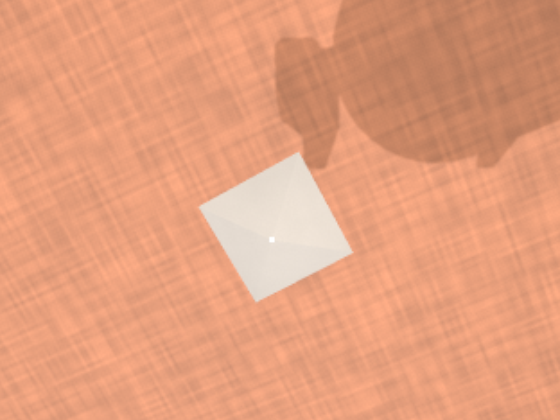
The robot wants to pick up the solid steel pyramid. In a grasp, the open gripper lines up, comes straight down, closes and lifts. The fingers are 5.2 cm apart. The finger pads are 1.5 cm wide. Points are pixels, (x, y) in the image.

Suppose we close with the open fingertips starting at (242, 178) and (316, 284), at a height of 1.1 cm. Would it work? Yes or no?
No
